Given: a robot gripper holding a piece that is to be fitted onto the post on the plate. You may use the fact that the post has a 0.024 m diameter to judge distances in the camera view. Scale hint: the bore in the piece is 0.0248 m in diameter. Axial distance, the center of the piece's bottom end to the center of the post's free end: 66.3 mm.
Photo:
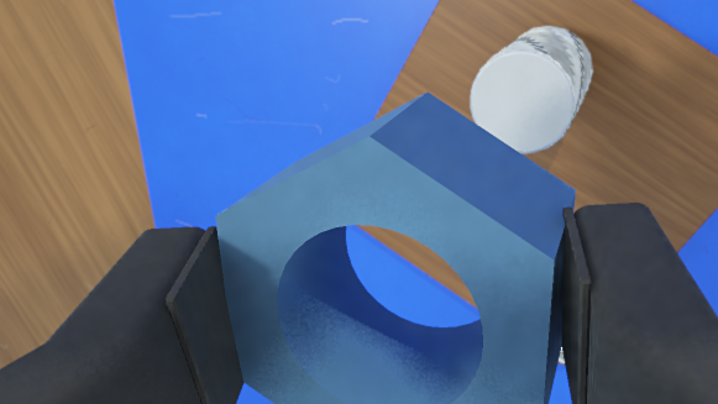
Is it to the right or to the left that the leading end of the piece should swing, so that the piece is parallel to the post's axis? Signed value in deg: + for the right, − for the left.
1
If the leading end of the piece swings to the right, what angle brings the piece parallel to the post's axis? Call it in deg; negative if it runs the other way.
1
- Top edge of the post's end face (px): (522, 54)
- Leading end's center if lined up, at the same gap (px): (429, 215)
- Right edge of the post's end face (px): (570, 107)
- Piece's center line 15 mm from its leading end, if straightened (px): (390, 301)
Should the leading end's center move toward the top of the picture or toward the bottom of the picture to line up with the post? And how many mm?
5 mm up
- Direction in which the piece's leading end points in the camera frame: [0.30, -0.37, 0.88]
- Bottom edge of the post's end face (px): (517, 151)
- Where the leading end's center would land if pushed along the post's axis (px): (518, 127)
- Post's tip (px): (520, 104)
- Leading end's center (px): (428, 249)
